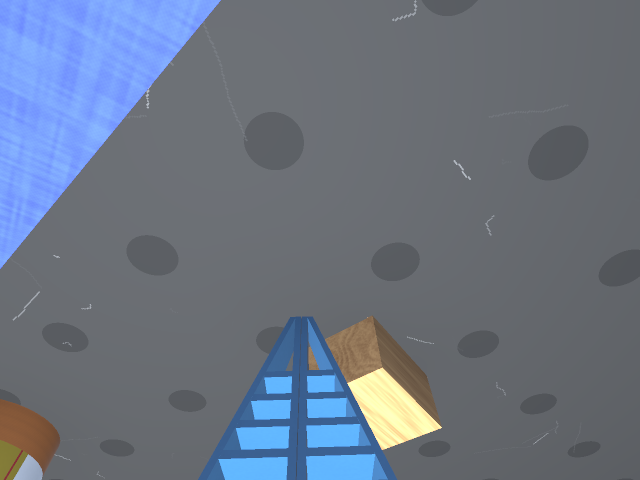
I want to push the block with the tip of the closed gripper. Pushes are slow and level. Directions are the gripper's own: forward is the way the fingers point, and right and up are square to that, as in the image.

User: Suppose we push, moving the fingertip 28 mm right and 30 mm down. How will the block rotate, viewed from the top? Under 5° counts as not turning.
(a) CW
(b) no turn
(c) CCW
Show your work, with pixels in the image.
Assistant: The push goes from [302, 328] to [381, 383].
In the image, it goes mostly right.
The center of mass is at [371, 387]. Projected to the push's height, it's at [372, 394].
The push's line passes above the center of mass.
Pushing right, above the center of mass, turns it clockwise.
Answer: a

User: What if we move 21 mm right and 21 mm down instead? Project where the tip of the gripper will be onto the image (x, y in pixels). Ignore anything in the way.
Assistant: [364, 368]

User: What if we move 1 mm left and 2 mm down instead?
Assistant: [298, 332]

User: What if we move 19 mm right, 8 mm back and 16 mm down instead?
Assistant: [360, 379]

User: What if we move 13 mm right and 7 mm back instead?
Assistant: [344, 343]

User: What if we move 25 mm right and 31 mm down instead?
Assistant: [374, 385]
